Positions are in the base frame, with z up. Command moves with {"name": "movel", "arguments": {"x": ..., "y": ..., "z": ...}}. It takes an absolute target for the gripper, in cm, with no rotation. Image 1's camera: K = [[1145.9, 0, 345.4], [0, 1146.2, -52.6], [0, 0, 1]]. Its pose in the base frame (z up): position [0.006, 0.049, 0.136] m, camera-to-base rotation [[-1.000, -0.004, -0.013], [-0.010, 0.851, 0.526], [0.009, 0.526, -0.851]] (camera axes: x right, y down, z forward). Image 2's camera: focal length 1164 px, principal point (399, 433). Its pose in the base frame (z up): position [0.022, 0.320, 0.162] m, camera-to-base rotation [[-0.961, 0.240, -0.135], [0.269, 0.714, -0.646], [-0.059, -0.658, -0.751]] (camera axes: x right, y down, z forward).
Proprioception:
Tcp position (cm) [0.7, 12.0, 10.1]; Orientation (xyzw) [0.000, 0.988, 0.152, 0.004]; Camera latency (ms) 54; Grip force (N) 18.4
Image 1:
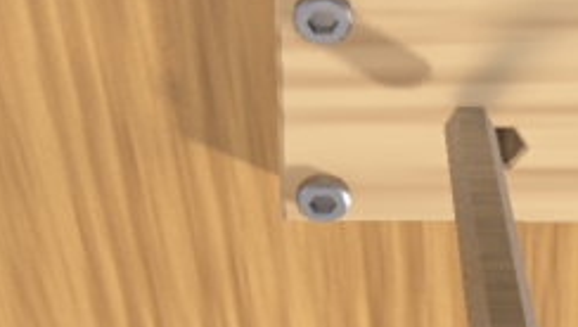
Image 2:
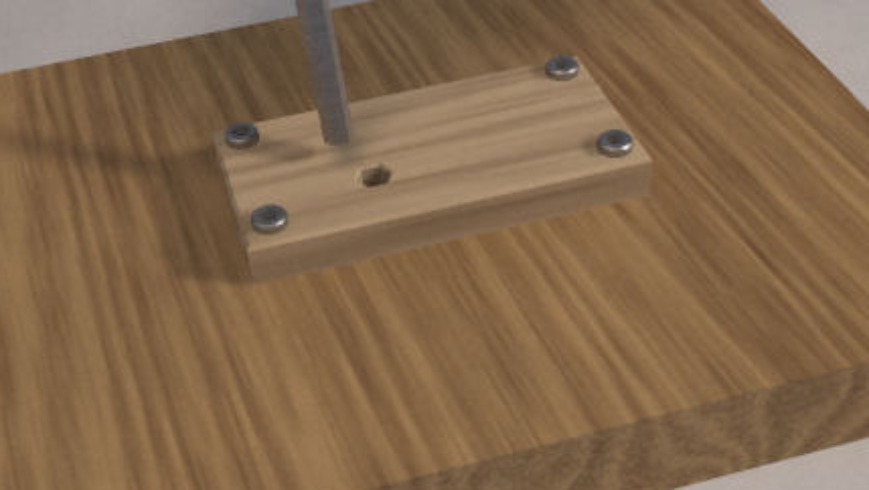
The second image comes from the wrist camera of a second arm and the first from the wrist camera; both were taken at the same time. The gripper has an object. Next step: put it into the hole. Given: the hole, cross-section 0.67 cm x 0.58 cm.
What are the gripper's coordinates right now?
[0.7, 12.0, 10.1]
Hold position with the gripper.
{"name": "movel", "arguments": {"x": 0.7, "y": 12.0, "z": 10.1}}
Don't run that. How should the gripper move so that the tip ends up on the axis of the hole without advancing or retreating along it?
{"name": "movel", "arguments": {"x": 0.3, "y": 12.7, "z": 10.1}}
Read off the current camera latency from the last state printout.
54 ms
